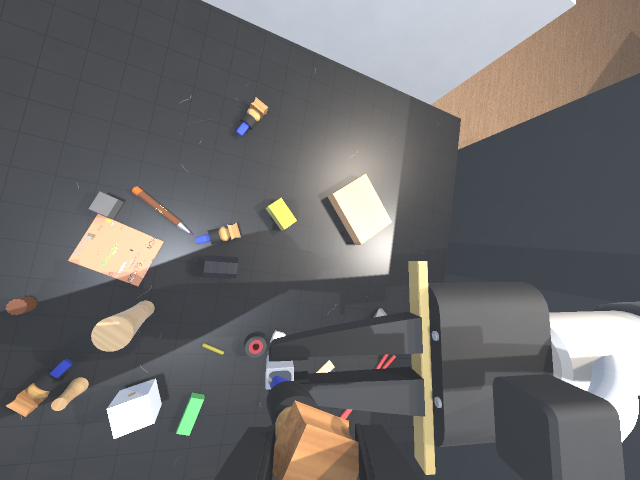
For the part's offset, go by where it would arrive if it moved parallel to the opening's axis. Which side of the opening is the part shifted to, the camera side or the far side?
The far side, 1.5 mm.
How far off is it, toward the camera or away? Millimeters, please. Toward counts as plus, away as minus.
-1.5 mm
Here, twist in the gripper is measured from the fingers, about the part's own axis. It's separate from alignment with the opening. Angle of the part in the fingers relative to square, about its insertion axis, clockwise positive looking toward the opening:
+29°
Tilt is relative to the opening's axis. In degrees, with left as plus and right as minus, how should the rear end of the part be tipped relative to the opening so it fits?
+11°
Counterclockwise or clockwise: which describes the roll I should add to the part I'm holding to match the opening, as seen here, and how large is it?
Counterclockwise, 28°.
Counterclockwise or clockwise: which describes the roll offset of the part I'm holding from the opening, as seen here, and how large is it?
Clockwise, 28°.
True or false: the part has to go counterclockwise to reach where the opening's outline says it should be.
True.
